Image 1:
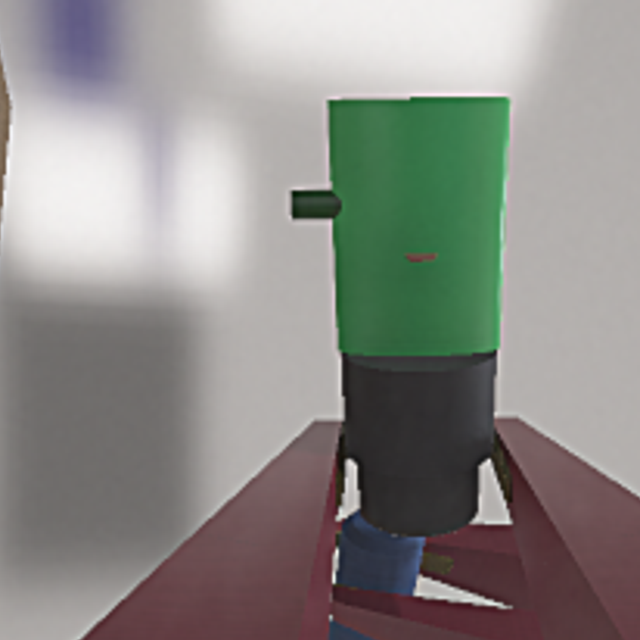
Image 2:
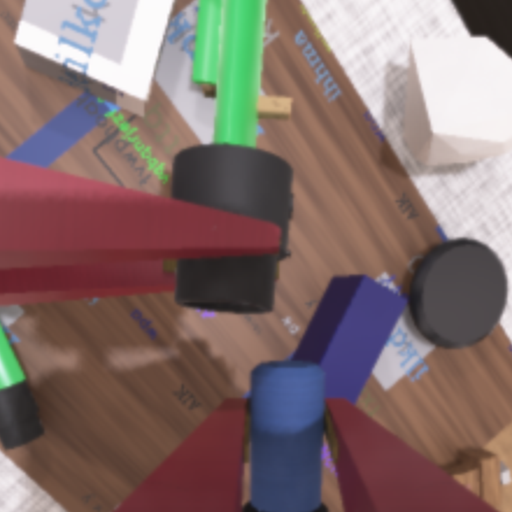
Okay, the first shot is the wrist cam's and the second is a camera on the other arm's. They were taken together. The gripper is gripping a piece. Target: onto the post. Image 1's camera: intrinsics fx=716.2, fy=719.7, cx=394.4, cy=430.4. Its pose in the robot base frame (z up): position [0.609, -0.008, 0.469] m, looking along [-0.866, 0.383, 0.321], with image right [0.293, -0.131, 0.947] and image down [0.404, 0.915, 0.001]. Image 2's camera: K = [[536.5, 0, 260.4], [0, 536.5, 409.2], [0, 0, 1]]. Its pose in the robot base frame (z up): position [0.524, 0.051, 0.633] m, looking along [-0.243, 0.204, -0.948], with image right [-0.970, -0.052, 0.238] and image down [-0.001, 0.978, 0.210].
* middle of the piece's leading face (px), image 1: (418, 507)
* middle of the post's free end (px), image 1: (384, 522)
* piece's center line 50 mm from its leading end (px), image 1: (418, 219)
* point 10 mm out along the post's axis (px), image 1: (391, 479)
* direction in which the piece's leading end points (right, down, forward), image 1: [0.01, 0.93, 0.37]
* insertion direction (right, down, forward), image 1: [-0.14, 0.90, 0.42]
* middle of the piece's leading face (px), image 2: (224, 307)
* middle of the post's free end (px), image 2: (287, 364)
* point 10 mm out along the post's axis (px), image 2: (288, 320)
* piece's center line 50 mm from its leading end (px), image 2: (240, 70)
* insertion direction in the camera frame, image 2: [-0.01, 0.98, 0.21]
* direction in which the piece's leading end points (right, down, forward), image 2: [-0.07, 1.00, 0.06]
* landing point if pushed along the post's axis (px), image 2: (224, 365)
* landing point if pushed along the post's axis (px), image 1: (408, 565)
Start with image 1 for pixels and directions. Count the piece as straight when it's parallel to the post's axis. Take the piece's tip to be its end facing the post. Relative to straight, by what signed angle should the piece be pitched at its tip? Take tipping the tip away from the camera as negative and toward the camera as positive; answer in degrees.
-3°
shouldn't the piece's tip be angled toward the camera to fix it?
no
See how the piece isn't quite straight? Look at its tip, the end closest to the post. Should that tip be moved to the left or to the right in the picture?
Left
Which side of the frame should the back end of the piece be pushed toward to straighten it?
Right
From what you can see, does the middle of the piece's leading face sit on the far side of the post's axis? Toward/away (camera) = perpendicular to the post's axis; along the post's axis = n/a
no
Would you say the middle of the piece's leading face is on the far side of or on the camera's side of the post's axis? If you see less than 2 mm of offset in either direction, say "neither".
camera's side
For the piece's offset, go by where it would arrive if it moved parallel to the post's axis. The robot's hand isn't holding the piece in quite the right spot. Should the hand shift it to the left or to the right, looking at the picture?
It should shift it to the left.
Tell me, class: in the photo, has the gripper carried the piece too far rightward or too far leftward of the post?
It has carried it too far rightward.
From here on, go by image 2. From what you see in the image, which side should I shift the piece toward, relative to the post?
The right
